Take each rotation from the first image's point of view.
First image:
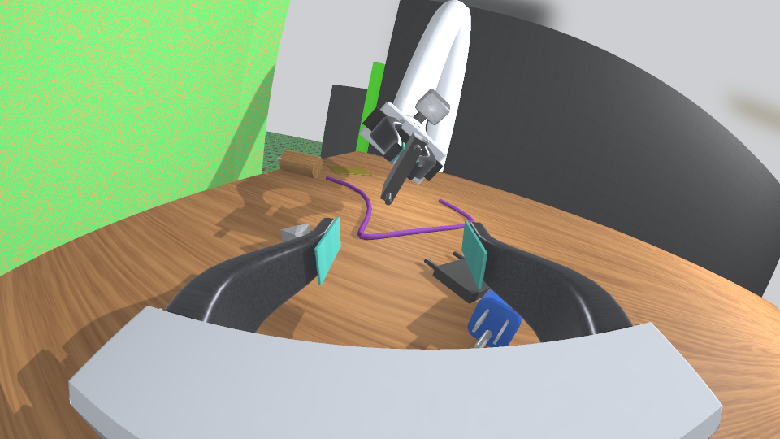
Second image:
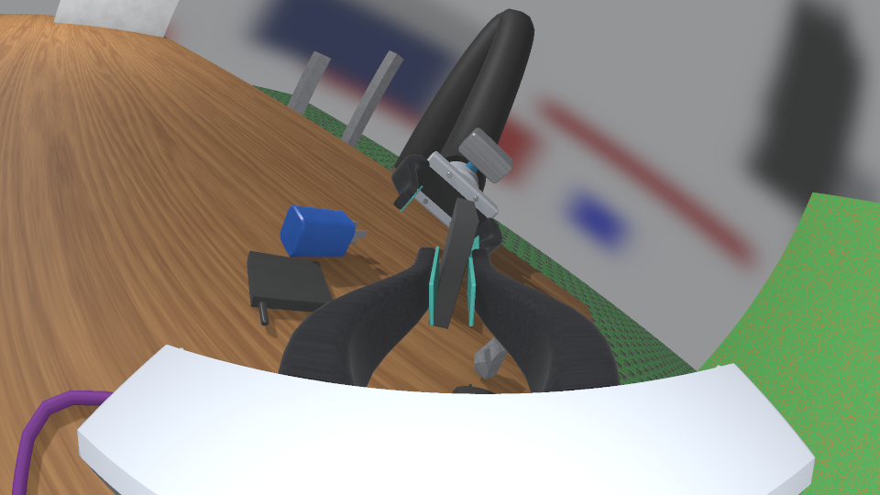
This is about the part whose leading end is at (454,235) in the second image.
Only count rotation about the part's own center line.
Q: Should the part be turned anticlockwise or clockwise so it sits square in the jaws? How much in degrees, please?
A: 13° clockwise
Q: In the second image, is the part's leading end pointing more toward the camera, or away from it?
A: away
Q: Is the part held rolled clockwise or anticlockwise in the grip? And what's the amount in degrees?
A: 13° anticlockwise
